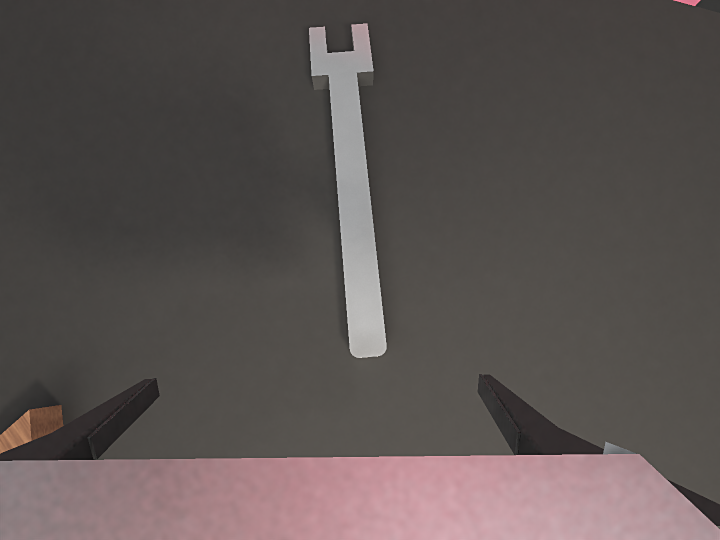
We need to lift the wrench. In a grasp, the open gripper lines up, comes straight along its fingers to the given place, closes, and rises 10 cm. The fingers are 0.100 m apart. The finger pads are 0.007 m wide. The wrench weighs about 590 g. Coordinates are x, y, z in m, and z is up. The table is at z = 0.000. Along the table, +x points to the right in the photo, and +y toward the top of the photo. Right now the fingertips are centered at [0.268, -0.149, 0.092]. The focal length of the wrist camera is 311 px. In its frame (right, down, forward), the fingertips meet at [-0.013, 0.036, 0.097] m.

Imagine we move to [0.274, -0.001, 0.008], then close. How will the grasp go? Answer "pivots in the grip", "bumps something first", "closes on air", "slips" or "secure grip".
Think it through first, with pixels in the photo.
Open fingertips: [279, 153] and [421, 150]
Their height above the table: 0.008 m
Way in: clear.
The fingers overlap it by 0.007 m from their tips.
Width at the pads: 0.021 m
Once gripped, the pads press on it about 5° from head-on.
Weight: about 590 g
Center of mass: [350, 154]
The pads can hold that.
Answer: secure grip

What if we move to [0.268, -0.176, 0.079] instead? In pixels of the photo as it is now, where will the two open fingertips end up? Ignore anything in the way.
[168, 471] and [472, 468]
